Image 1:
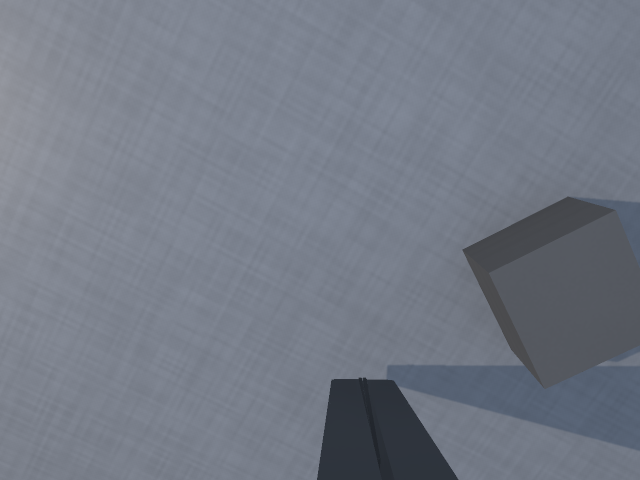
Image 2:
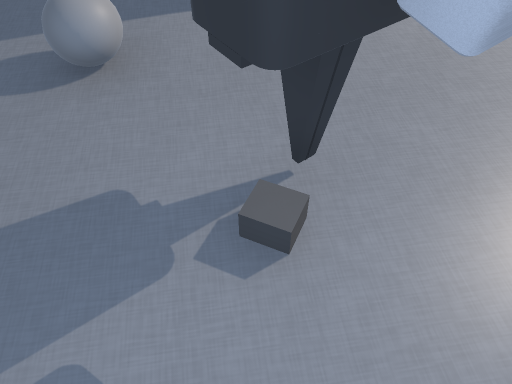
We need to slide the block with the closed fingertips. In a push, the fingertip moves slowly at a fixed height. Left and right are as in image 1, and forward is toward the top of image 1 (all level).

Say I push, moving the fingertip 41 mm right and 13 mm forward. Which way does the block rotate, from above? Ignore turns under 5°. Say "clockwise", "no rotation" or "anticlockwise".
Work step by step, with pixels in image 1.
The push goes from [361, 386] to [548, 333].
In image 1, it goes mostly right.
The center of mass is at [556, 288].
The push's line passes below the center of mass.
Pushing right, below the center of mass, turns it counterclockwise.
Answer: anticlockwise
